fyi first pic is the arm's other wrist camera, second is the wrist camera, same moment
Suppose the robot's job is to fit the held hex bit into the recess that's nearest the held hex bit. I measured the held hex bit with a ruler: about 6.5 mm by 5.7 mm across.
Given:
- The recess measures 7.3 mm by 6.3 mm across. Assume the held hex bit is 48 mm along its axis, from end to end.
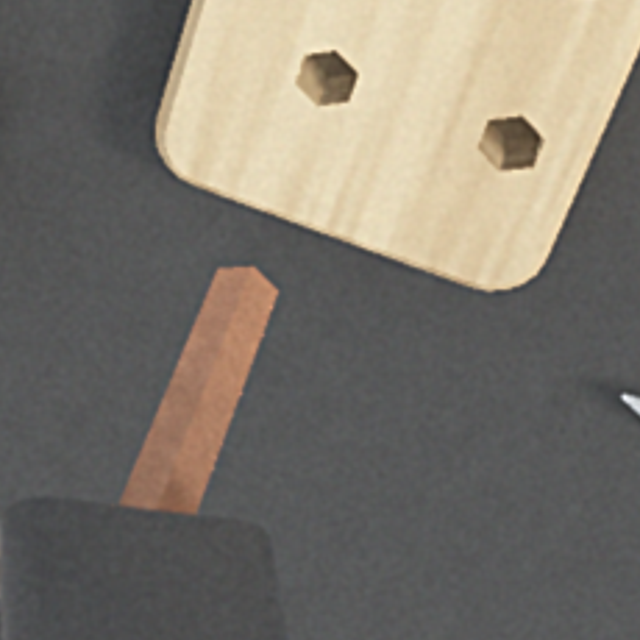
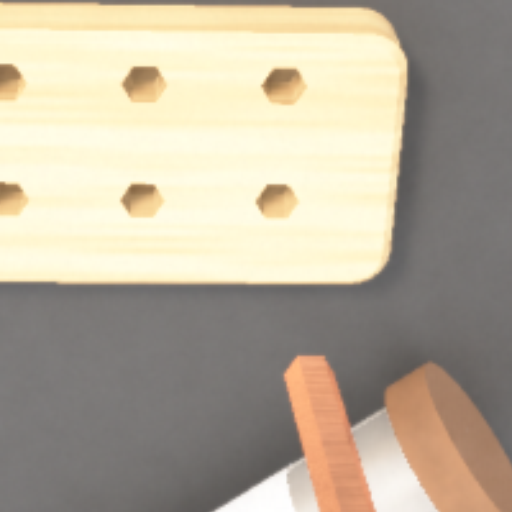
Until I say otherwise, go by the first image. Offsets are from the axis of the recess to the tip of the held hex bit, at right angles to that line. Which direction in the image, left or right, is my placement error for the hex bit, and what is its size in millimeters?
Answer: Right, 1.0 mm

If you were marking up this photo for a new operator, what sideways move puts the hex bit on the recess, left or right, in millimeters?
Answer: Left, 1.0 mm

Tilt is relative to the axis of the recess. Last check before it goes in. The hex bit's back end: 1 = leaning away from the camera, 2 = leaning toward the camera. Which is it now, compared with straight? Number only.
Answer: 1
